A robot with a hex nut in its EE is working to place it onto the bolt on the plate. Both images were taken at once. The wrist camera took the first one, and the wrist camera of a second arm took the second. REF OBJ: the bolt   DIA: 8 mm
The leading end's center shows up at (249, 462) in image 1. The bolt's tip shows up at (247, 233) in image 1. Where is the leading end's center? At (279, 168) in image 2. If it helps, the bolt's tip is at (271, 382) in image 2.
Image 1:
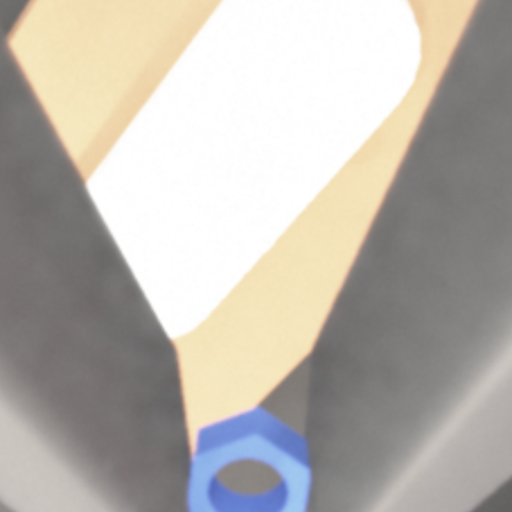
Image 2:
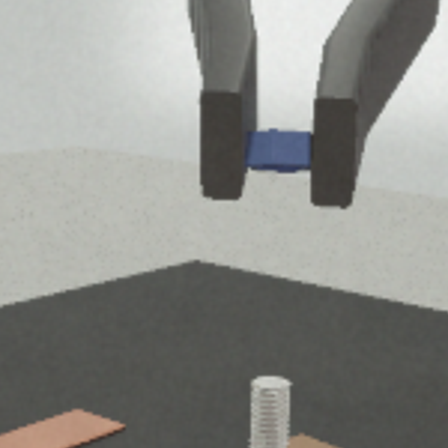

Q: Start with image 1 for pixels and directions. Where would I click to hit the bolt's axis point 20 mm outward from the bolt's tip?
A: (248, 325)
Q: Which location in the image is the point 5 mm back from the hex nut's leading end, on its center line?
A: (248, 484)
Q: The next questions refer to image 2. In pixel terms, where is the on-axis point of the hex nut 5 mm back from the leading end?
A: (280, 143)
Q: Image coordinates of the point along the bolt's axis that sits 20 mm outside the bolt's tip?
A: (275, 286)
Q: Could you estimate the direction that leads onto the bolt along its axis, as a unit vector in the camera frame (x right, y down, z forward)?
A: [-0.03, 0.99, 0.15]
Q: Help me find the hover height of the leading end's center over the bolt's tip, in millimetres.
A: 43.9
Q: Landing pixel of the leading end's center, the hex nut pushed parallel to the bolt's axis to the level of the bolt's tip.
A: (270, 383)
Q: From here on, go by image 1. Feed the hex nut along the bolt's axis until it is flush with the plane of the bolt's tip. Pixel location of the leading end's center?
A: (247, 239)
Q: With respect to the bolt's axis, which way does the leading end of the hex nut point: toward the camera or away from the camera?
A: Away
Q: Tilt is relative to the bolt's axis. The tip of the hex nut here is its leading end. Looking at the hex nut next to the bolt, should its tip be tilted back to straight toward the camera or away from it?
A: Its tip should be tilted back toward the camera.
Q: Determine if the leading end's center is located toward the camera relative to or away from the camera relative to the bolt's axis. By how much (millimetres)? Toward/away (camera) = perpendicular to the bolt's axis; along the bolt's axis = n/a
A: 0.9 mm away
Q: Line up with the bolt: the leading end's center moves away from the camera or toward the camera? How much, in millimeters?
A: 0.9 mm toward
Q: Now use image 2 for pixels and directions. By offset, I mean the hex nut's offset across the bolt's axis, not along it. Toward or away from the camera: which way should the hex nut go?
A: Away from the camera
